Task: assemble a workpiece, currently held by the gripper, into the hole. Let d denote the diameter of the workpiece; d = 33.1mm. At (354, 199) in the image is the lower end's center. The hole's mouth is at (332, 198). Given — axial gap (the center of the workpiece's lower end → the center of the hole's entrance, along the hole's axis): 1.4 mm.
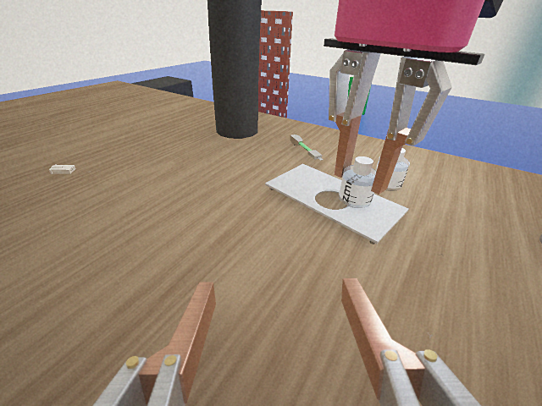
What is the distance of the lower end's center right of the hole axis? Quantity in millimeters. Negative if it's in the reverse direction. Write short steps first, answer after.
Lower end at (354, 199), hole at (332, 198)
Gap along the axis ≈ 1.4 mm
Pushed straight in, it lands at (354, 201)
Its miss has a component of 22.3 px right
Scale that way ≈ 0.99 px/mm
Offset = 22.3 / 0.99 = 22.5 mm
Answer: 22.5
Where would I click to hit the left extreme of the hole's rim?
(315, 195)
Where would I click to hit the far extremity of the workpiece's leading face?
(355, 192)
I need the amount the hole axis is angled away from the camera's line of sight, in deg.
57
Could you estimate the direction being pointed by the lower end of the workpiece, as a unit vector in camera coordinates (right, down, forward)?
[-0.03, 0.82, 0.58]
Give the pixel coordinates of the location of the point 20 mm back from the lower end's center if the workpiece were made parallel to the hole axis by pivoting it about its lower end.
(358, 183)
